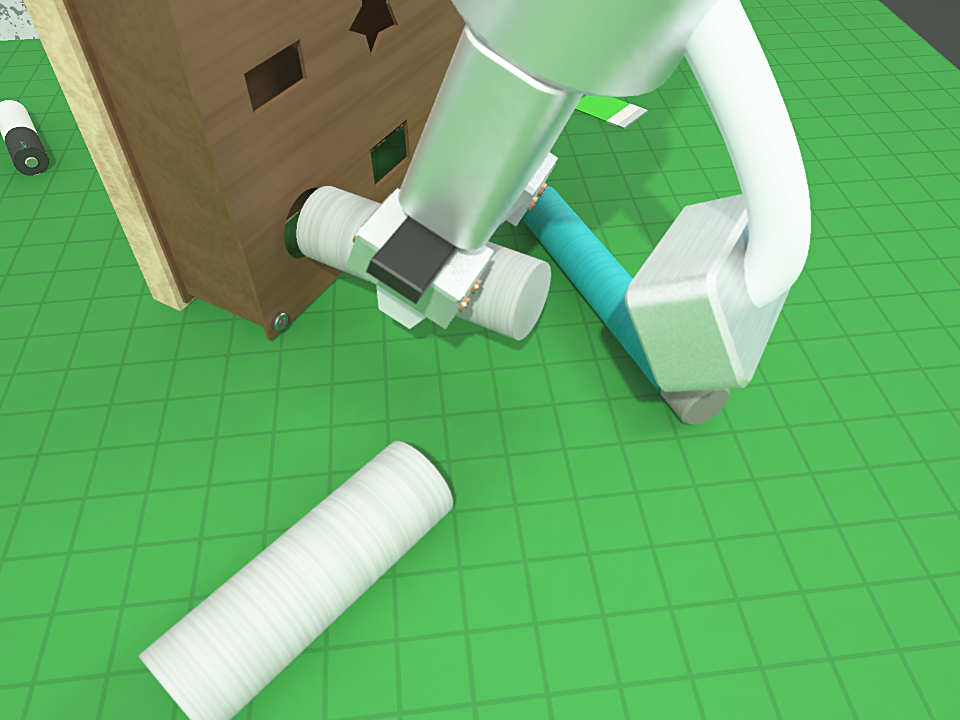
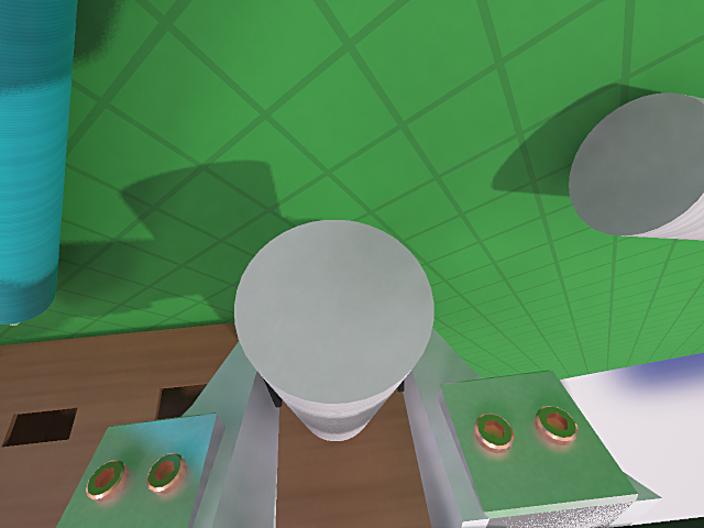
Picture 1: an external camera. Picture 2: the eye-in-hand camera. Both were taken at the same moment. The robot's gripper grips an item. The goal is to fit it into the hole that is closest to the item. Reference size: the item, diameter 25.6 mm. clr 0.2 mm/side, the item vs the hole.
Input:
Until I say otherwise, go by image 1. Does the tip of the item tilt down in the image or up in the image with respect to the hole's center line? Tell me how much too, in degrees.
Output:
0°
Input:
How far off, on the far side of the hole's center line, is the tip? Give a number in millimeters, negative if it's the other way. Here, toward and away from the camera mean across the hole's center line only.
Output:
-2
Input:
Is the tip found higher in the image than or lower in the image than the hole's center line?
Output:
Higher
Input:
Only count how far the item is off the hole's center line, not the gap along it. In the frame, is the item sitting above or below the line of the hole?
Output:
Above
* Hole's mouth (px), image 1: (309, 224)
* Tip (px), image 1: (321, 222)
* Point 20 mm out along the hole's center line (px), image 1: (355, 241)
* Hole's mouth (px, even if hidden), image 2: (335, 393)
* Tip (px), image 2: (335, 399)
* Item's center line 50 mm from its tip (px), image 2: (335, 361)
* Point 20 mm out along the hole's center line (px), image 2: (335, 382)
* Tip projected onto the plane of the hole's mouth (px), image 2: (336, 401)
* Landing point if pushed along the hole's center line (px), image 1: (307, 217)
